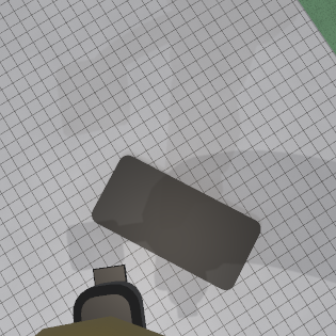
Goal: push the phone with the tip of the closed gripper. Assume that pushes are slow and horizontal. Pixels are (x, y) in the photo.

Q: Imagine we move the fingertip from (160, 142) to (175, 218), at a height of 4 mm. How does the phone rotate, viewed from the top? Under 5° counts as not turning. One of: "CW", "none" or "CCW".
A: CCW
